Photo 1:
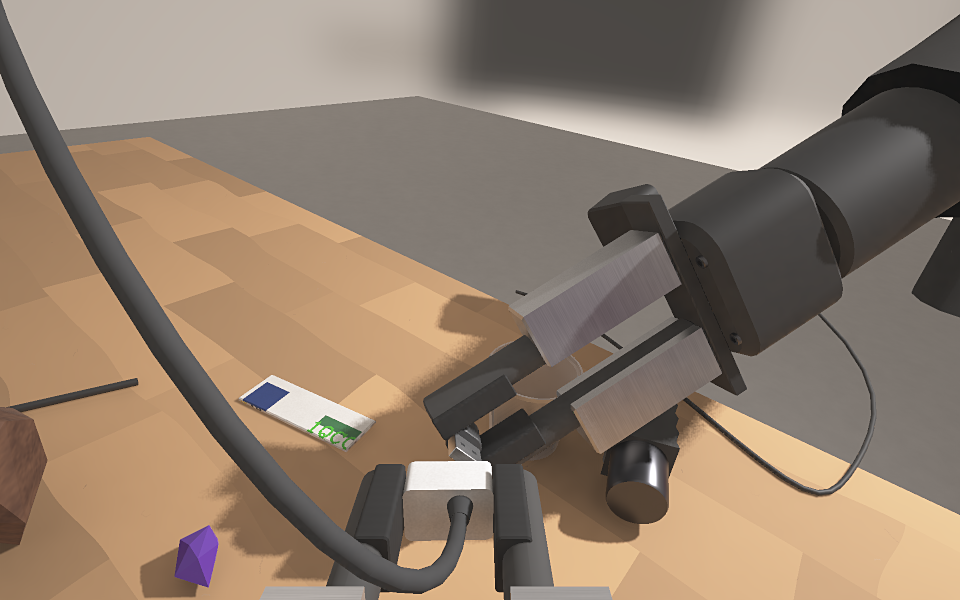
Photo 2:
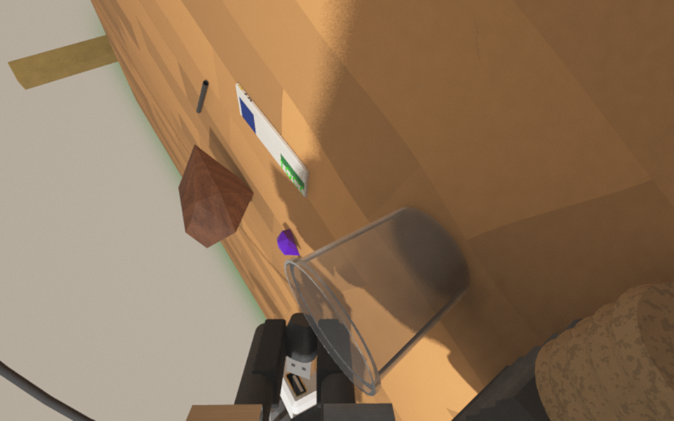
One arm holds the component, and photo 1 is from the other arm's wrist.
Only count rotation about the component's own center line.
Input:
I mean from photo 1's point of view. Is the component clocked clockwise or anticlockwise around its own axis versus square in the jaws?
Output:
anticlockwise
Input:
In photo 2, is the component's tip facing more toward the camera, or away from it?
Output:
away
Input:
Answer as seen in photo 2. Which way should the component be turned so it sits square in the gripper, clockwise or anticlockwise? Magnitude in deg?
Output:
anticlockwise, 21°
